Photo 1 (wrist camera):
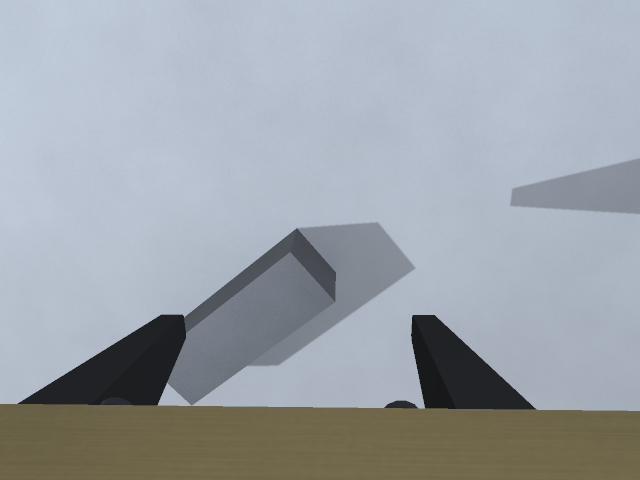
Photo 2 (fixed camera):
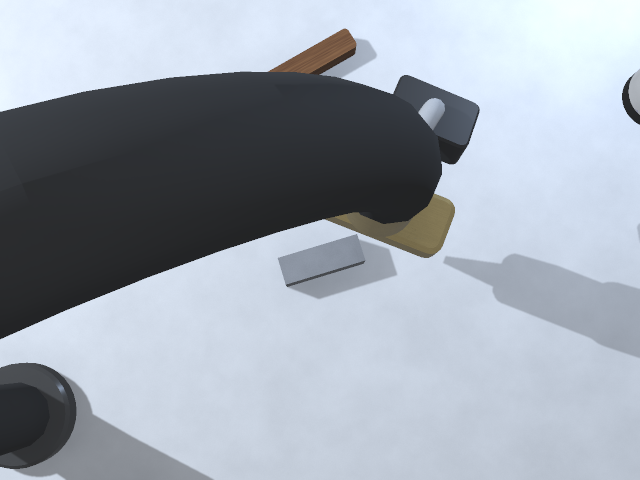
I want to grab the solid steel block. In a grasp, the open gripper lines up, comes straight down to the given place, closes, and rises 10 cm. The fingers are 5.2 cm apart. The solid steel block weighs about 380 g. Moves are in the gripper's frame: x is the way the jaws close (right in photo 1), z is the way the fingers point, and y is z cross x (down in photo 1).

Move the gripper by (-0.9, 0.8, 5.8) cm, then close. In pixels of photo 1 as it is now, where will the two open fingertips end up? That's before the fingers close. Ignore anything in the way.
(214, 262) and (361, 262)

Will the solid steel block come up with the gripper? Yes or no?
No
